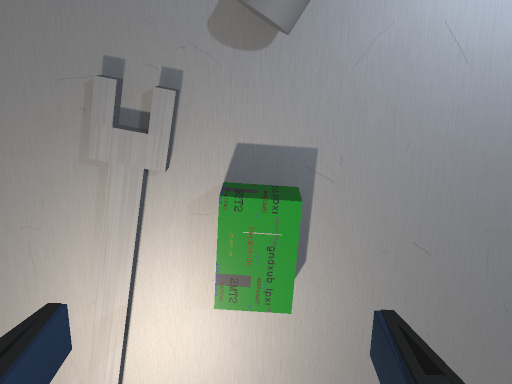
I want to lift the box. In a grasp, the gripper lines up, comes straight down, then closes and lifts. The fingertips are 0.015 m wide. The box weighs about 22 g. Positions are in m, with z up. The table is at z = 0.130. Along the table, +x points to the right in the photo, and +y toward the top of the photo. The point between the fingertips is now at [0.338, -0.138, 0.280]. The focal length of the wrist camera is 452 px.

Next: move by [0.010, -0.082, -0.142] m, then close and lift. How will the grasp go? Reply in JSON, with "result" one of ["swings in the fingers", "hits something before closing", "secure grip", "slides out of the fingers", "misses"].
{"result": "misses"}

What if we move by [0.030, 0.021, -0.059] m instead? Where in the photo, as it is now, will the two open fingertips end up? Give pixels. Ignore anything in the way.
[201, 195] and [417, 199]

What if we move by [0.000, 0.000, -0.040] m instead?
[114, 264] and [345, 268]

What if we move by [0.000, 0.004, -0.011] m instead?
[83, 294] and [364, 300]

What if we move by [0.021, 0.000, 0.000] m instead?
[142, 325] and [445, 331]
